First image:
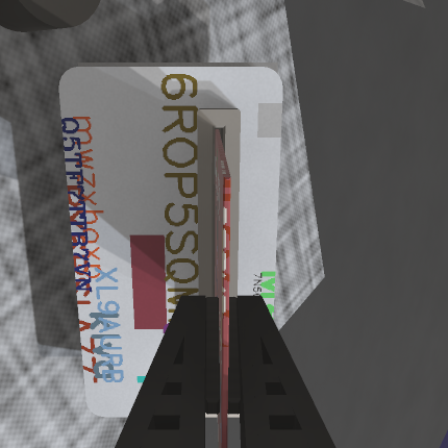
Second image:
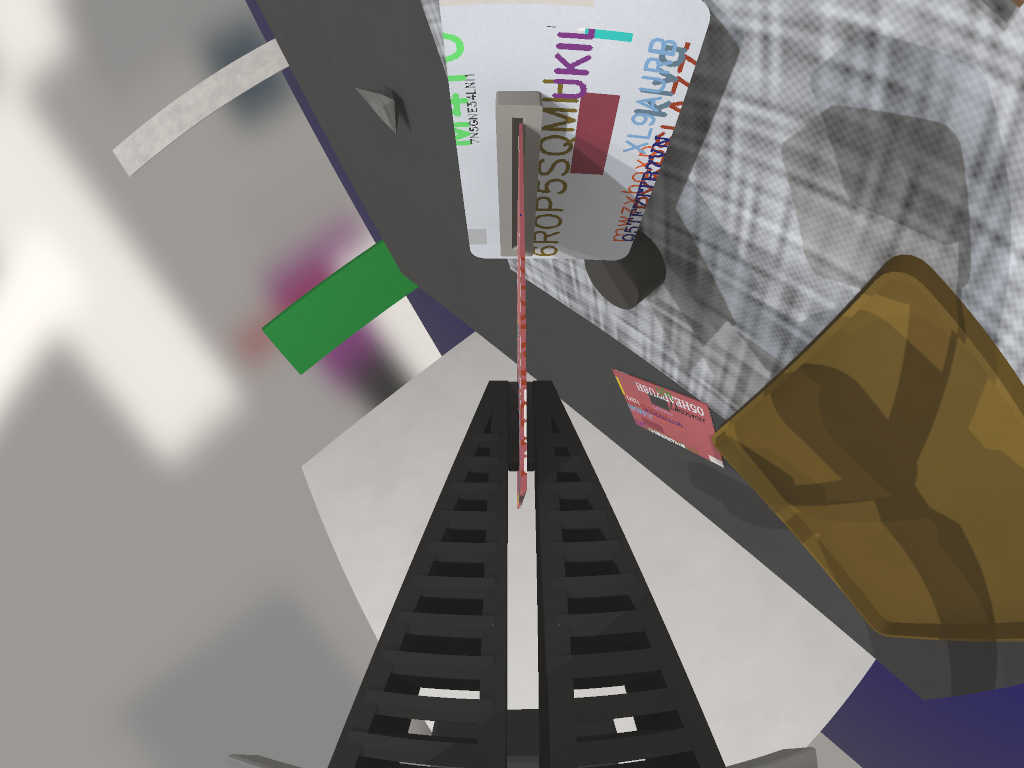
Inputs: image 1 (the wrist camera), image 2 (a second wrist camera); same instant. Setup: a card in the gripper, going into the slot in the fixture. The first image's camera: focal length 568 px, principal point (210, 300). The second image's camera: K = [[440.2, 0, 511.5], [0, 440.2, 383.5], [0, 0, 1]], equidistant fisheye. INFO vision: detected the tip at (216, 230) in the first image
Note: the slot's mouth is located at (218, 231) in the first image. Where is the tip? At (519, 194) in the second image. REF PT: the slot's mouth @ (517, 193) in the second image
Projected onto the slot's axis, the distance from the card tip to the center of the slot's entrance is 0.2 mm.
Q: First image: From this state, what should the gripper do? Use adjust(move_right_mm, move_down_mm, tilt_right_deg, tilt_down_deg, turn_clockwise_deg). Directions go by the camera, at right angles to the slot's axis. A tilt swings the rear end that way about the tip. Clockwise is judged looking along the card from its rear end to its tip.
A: adjust(0.5, 0.4, 0, 0, 0)
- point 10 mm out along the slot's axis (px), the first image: (218, 240)
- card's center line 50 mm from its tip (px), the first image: (220, 290)
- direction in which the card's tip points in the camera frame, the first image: [0.00, -0.35, 0.94]
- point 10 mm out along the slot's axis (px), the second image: (517, 218)
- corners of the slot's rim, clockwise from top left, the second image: (514, 119), (523, 120), (520, 248), (513, 248)
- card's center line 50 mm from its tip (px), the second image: (520, 349)
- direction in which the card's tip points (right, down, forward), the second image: [0.00, -0.94, 0.33]
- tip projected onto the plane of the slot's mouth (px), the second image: (519, 194)
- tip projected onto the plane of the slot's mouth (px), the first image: (216, 230)
